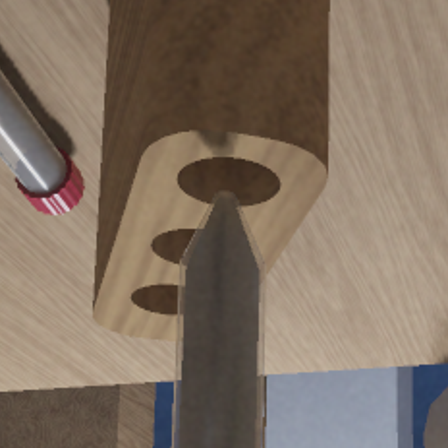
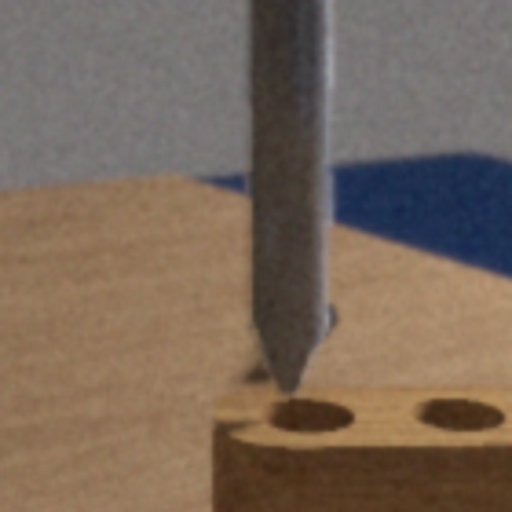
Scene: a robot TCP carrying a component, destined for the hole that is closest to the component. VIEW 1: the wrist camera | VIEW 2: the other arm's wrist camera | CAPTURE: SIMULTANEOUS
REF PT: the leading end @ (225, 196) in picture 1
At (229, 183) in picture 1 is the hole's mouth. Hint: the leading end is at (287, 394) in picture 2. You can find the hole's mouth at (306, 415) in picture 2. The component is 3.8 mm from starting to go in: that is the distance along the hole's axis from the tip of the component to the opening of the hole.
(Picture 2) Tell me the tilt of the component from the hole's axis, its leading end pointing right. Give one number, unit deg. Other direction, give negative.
2
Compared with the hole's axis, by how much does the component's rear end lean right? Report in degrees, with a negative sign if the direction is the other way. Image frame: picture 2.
-2
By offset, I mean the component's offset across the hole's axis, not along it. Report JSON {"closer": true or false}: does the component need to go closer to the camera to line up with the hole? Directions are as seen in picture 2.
{"closer": false}
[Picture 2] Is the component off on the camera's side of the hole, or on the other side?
the camera's side
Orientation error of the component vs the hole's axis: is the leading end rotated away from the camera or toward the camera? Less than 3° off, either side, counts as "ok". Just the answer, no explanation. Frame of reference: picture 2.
ok
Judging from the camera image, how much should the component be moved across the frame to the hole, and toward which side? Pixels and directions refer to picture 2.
2.9 mm toward the right
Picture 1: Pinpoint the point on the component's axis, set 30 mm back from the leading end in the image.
(218, 395)
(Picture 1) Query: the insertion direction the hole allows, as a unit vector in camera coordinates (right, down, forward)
[0.00, -0.98, 0.22]
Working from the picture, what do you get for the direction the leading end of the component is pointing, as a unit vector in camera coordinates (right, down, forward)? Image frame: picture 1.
[0.00, -0.97, 0.25]
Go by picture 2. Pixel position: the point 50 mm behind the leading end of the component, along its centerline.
(288, 55)
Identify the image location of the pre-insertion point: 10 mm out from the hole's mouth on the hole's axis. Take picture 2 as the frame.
(308, 353)
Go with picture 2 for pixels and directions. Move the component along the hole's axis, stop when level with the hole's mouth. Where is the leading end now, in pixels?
(286, 418)
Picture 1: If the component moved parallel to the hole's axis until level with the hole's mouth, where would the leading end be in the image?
(226, 171)
